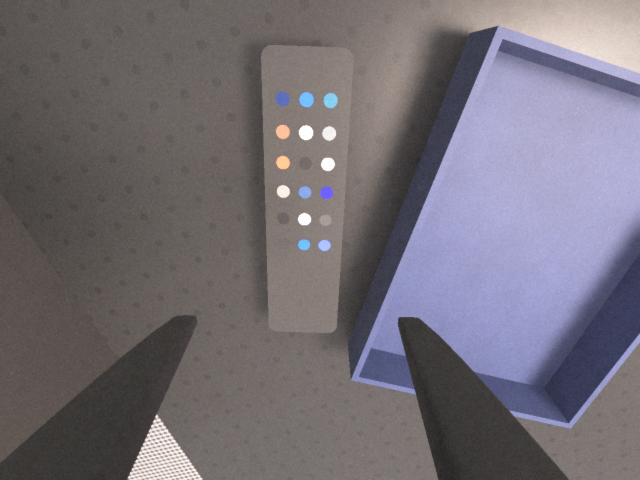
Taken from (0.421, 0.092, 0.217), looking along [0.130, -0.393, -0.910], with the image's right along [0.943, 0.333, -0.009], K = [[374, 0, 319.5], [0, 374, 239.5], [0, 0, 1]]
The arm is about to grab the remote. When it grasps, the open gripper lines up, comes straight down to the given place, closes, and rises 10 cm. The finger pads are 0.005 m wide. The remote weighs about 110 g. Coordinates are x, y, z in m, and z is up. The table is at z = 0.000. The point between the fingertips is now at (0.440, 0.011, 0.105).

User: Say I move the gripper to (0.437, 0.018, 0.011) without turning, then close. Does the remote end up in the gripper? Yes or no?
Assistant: Yes

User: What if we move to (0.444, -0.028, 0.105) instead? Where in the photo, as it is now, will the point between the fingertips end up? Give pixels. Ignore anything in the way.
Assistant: (277, 396)
